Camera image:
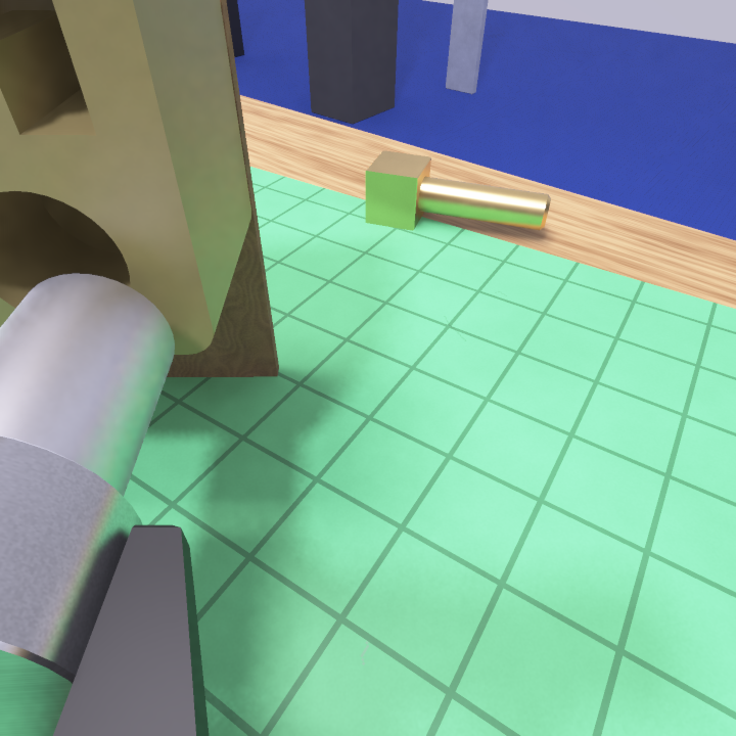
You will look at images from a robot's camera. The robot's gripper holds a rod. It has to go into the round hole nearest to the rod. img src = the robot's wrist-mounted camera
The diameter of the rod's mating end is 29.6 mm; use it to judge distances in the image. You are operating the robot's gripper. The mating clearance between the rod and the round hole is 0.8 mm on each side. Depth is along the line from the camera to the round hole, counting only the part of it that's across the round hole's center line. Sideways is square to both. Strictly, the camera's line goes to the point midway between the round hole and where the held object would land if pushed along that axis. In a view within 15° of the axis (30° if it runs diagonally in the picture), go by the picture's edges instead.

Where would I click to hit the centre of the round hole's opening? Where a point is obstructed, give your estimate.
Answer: x=49, y=265

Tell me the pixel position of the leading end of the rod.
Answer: x=100, y=336

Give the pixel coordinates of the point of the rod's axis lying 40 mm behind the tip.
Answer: x=10, y=498

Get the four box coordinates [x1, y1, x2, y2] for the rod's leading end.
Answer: [20, 273, 174, 389]

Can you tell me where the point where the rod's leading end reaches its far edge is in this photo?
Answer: x=69, y=378

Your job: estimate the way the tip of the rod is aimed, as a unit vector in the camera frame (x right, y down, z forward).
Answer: [-0.05, -0.64, 0.76]

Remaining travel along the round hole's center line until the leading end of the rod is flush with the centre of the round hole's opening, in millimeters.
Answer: 8 mm

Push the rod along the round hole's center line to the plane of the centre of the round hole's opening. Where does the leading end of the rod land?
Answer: x=113, y=313

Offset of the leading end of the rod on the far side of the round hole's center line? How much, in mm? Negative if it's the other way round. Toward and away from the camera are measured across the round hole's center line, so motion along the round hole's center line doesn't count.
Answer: 3

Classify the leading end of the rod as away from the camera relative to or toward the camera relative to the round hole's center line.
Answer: Away

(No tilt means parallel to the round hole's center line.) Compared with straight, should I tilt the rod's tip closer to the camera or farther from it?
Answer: Closer to the camera.

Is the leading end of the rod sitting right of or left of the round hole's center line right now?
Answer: Right

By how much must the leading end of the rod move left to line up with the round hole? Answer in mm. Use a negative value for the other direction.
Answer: 15
